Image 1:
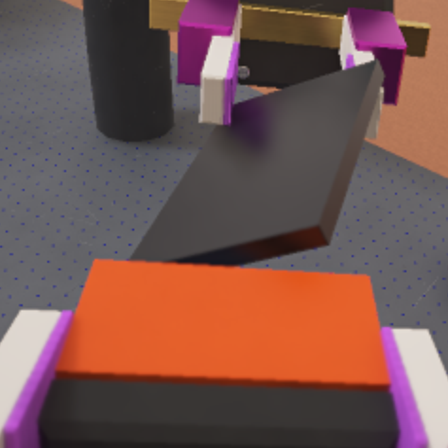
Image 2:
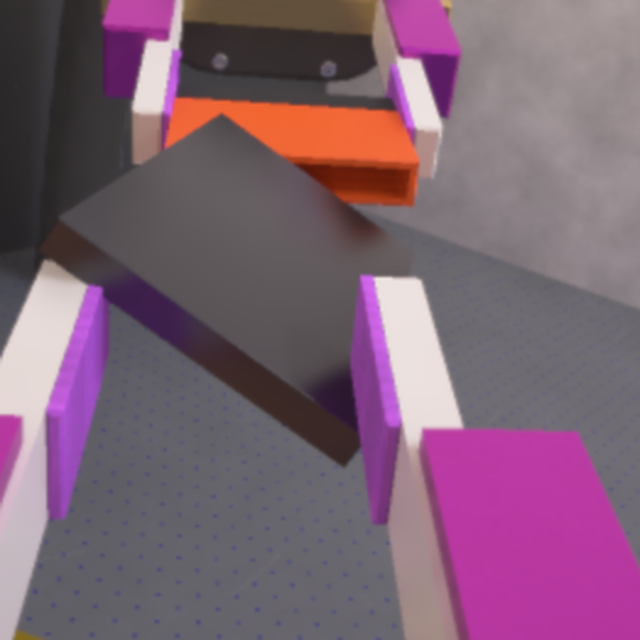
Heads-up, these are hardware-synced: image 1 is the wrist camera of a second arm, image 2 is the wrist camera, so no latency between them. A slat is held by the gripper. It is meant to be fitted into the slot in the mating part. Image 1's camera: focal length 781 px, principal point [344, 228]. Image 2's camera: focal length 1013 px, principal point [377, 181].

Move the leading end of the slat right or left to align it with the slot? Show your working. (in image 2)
Tip at [311, 193], slot at [293, 178]
Gap along the axis ≈ 9.5 mm
Pushed straight in, it lands at [308, 175]
Its miss has a component of 15.6 px right
Scale that way ≈ 4.72 px/mm
Offset = 15.6 / 4.72 = 3.3 mm
Answer: Left
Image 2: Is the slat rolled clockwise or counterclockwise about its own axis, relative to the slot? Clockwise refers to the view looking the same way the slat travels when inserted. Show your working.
Across its tip, its midline runs from [214, 123] to [406, 262]
Matched to the slot, that would run from [195, 177] to [428, 208]
So it's rolled about 30° clockwise
Answer: Clockwise
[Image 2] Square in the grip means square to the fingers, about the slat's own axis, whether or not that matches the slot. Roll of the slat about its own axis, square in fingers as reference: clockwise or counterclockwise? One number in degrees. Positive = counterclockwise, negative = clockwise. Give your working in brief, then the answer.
Across its tip, its midline runs from [214, 123] to [406, 262]
Square in the fingers, that would run from [195, 179] to [429, 207]
So it's rolled about 30° clockwise
Answer: -30
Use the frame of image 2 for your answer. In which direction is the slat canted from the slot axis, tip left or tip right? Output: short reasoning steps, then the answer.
Tip at [311, 193]
50 mm back along its center line: [256, 270]
If it were straight, that would be at [331, 318]
The difference has a component of 67.6 px left
At about 6.37 px/mm, that's 67.6 / 6.37 = 10.6 mm
Its back end leans asin(10.6 / 50) = 12° that way, so its tip points right
Answer: Right
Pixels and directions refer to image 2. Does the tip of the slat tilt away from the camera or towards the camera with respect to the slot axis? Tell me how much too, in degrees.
Away, 11°
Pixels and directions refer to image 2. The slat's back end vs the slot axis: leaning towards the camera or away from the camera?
Towards
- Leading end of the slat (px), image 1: [220, 259]
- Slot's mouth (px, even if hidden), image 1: [233, 289]
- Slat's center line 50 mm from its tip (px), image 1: [279, 141]
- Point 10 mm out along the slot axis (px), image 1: [235, 262]
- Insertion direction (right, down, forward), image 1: [0.08, 0.50, -0.86]
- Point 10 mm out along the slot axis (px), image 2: [295, 197]
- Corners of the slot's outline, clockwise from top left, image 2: [174, 156], [410, 169], [406, 199], [172, 187]
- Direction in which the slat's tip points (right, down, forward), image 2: [0.11, -0.23, 0.97]
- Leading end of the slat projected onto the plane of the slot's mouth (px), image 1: [217, 284]
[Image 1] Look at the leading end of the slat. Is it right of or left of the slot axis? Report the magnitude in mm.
Left, 3.2 mm
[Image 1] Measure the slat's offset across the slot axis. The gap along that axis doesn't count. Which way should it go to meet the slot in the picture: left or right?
Right
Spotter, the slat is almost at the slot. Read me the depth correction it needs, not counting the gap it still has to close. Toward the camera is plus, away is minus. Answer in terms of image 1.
-0.8 mm
